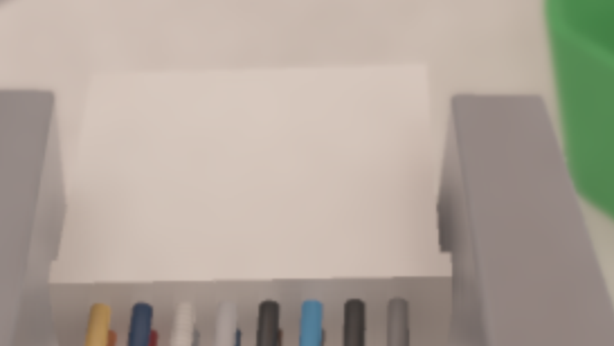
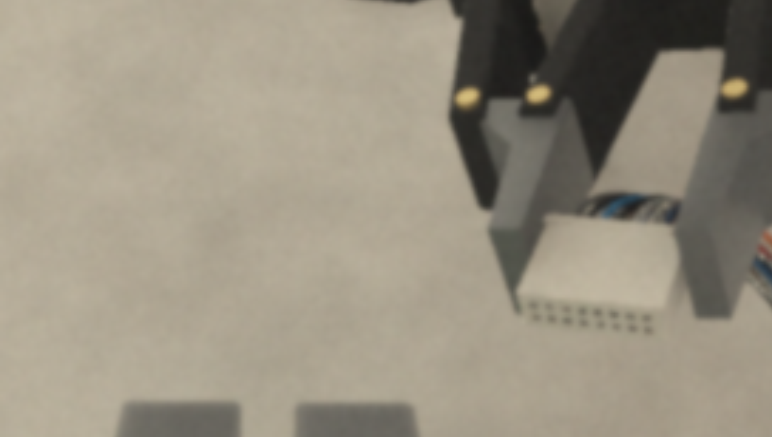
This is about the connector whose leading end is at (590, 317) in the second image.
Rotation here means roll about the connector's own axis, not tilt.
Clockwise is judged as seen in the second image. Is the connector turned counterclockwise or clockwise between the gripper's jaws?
Clockwise
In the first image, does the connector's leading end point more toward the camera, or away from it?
Away
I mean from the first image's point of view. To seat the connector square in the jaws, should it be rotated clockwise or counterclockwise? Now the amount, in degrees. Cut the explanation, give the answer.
Clockwise, 5 degrees
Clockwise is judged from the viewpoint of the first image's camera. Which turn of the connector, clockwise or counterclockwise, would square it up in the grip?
Clockwise
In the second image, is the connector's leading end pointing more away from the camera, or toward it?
Toward
